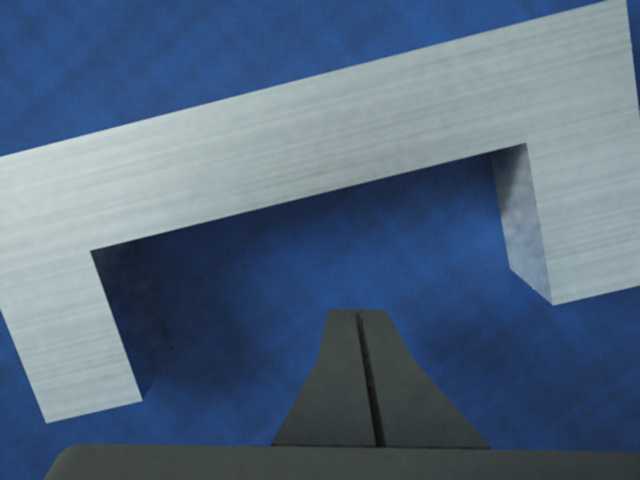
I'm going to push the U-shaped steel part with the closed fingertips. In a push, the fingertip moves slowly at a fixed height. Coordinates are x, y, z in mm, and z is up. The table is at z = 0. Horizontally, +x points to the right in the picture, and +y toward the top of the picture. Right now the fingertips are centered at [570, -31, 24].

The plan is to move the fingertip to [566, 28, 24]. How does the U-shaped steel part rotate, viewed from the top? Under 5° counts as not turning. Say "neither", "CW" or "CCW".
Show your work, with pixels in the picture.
The push goes from [355, 339] to [339, 74].
In the picture, it goes mostly up.
The center of mass is at [303, 181]. Projected to the push's height, it's at [302, 187].
The push's line passes right of the center of mass.
Pushing up, right of the center of mass, turns it counterclockwise.
Answer: CCW

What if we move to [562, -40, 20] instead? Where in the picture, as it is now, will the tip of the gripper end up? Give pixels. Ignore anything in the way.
[318, 365]
